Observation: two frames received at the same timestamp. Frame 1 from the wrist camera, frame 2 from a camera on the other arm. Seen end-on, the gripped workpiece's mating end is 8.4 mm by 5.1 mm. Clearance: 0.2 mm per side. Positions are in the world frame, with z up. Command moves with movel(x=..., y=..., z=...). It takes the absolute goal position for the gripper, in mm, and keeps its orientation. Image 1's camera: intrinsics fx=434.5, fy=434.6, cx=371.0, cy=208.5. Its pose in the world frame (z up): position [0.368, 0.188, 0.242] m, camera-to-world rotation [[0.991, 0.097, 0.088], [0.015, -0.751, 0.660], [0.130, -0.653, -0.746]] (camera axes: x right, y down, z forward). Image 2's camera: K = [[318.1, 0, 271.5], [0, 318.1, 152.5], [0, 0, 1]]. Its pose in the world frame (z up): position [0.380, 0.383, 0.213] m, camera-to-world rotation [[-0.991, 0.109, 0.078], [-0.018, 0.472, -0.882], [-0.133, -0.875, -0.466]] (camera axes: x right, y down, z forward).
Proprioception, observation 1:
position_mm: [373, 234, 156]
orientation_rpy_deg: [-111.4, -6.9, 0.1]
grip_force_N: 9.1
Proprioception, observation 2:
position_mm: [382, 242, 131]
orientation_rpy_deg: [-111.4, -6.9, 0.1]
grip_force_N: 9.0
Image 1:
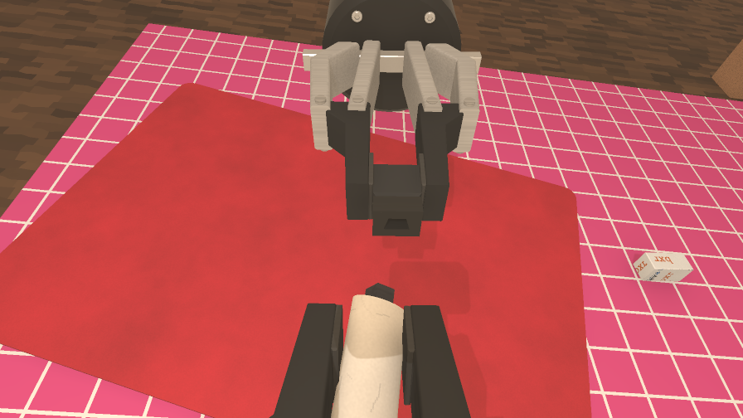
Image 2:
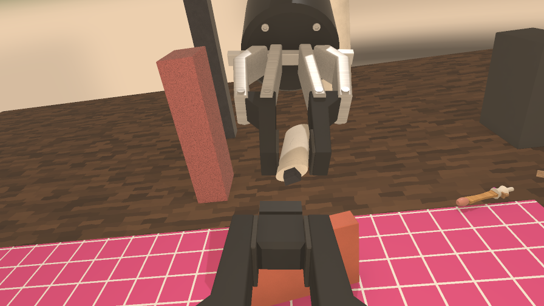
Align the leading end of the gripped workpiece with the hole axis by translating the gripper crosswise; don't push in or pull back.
movel(x=387, y=242, z=132)
